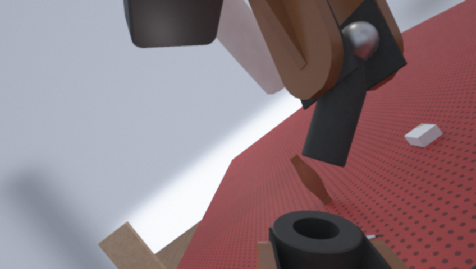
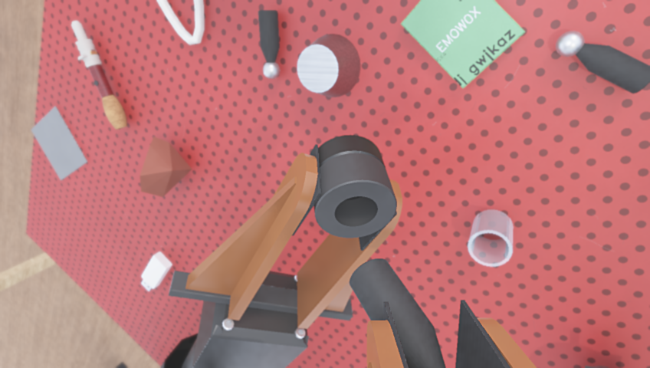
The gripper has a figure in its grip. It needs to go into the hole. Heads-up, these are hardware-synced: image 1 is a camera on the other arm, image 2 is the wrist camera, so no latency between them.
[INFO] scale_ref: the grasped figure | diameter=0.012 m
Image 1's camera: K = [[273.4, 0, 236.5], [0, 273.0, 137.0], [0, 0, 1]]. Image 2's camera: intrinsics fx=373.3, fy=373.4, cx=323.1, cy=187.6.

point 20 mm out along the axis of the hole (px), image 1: (317,162)
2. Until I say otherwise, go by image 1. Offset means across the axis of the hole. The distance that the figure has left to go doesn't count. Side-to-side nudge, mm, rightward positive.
-1.3 mm
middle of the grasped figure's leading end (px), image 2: (368,272)
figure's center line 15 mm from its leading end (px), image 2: (398,319)
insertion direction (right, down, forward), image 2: [-0.10, -0.68, 0.73]
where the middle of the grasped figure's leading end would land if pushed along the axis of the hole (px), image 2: (355,216)
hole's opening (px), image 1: (315,227)
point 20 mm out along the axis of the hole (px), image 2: (368,266)
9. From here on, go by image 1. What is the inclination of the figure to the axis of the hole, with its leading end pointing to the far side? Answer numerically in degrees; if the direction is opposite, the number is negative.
-13.1
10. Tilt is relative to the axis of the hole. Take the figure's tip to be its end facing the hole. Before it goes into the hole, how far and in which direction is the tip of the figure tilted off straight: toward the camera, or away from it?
13.1° toward the camera
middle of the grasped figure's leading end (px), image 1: (322,161)
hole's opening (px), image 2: (356,212)
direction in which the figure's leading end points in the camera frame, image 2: [-0.42, -0.62, 0.67]
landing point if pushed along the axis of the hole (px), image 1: (320,230)
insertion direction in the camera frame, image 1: [0.02, 0.99, 0.15]
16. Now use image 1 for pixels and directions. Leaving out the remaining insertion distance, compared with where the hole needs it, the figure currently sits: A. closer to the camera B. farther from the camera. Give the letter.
A
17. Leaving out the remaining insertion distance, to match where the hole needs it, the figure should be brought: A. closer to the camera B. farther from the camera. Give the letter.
B
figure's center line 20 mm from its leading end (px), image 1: (342,92)
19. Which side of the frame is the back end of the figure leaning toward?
Right
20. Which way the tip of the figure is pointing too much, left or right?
It points too much to the left.
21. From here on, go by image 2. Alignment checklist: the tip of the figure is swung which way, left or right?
left
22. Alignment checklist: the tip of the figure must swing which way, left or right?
right
